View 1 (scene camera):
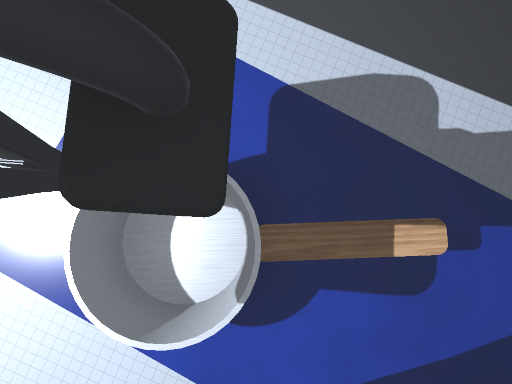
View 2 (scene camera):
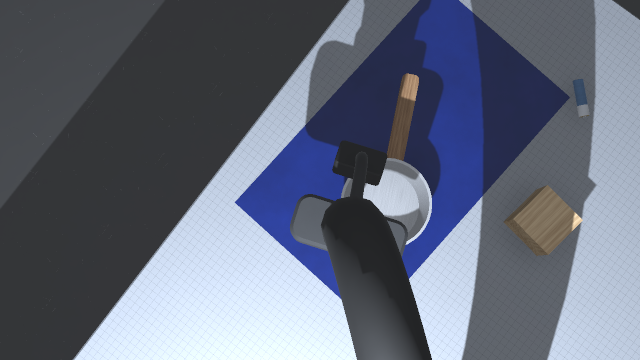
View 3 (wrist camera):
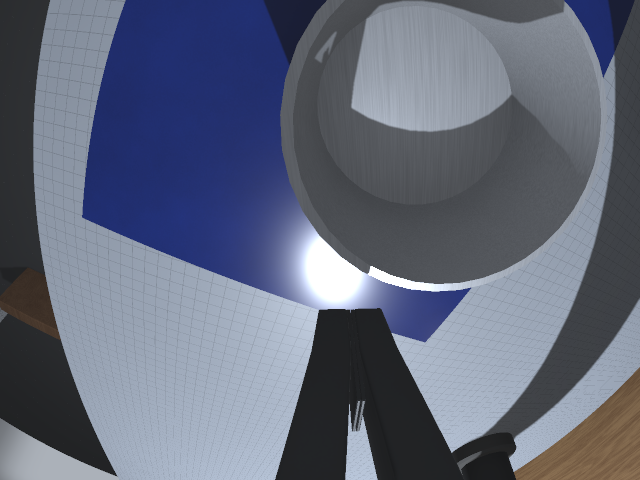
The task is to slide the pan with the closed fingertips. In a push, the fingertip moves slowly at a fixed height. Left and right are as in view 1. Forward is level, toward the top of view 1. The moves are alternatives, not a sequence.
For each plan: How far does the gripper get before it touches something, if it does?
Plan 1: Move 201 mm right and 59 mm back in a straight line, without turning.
All the way
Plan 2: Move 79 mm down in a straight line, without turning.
About 19 mm
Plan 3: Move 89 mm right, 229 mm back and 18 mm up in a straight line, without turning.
All the way
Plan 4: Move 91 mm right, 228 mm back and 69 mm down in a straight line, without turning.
About 85 mm
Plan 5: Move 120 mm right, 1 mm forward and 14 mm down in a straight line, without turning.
All the way
